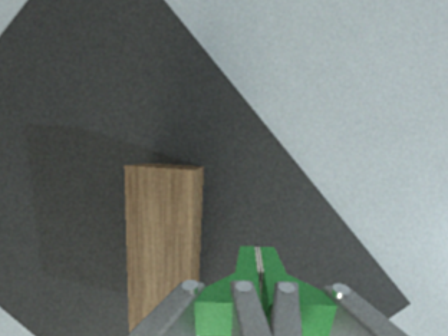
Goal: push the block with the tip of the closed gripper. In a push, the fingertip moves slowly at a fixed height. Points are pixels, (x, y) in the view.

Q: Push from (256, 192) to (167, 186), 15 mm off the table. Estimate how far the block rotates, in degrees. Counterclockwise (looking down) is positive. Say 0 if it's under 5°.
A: 46
